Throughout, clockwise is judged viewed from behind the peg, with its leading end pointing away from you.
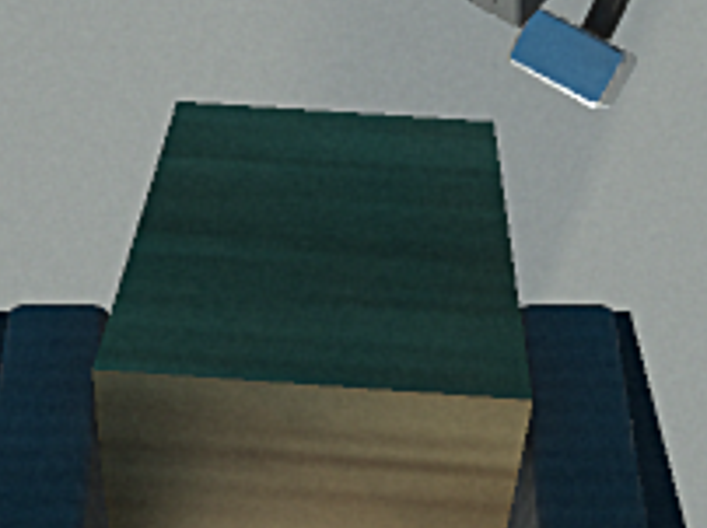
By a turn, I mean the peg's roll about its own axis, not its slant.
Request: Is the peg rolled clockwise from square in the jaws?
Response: yes
